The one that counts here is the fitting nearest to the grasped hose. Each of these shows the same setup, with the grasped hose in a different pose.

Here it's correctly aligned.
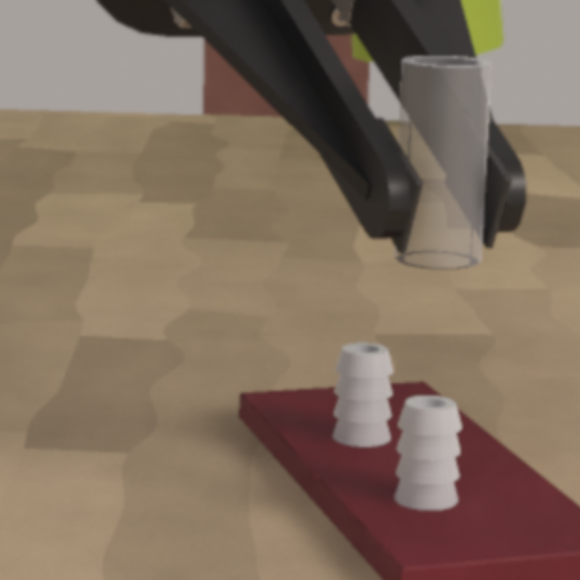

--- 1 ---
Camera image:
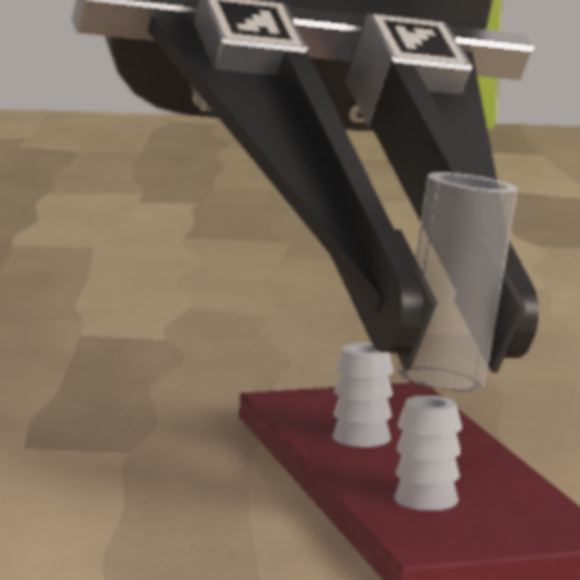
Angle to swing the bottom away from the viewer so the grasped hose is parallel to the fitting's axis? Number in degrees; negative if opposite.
1.9
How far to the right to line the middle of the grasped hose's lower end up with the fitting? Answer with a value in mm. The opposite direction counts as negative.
-1.5
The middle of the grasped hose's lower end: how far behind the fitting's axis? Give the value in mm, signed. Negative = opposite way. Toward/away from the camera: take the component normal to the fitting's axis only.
-9.5
